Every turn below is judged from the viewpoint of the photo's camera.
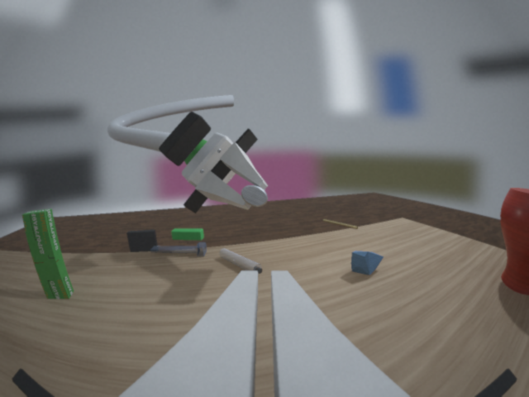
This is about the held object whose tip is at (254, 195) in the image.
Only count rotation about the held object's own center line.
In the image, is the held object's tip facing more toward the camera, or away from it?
Toward

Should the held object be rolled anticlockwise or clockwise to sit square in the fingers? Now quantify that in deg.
Clockwise, 15.5°

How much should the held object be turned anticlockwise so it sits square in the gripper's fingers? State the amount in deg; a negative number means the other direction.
-15.5
